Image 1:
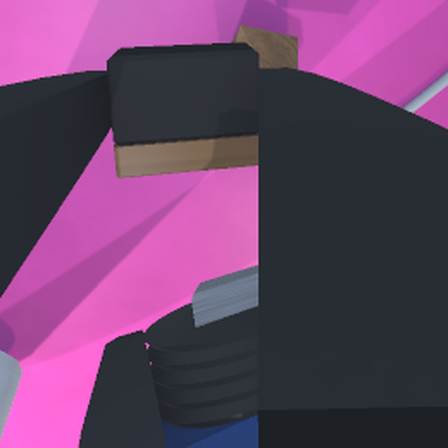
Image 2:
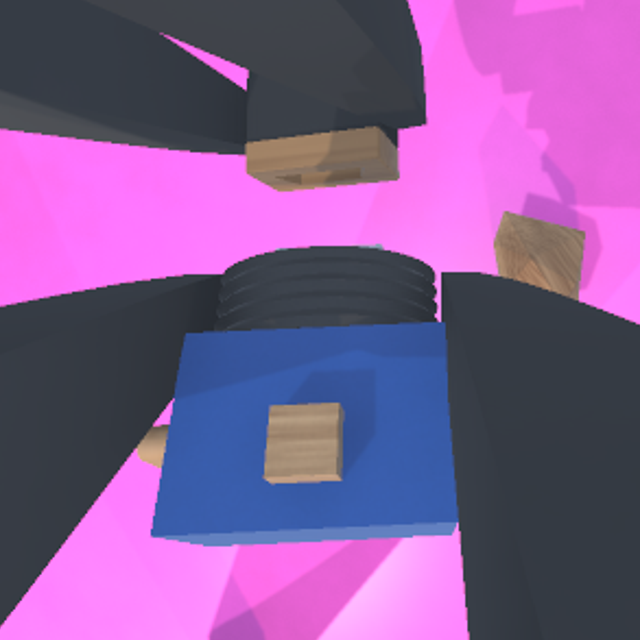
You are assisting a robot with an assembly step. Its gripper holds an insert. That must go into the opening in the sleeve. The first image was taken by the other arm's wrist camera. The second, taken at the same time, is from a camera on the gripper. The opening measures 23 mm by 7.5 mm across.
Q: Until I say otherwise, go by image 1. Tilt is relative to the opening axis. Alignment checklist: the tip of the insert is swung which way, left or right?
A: left
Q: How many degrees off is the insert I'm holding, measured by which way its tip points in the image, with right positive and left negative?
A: -7°
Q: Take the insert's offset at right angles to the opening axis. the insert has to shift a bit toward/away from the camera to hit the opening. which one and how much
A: away, 15 mm
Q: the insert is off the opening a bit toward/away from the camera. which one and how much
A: toward, 15 mm
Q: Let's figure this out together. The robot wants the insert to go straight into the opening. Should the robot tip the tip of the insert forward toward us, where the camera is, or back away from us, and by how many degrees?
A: Forward toward us, 19 degrees.
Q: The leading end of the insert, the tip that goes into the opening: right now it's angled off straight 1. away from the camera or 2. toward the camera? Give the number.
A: 1
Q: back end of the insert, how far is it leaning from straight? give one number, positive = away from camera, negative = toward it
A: -19°
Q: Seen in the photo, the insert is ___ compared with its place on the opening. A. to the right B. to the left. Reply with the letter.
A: A
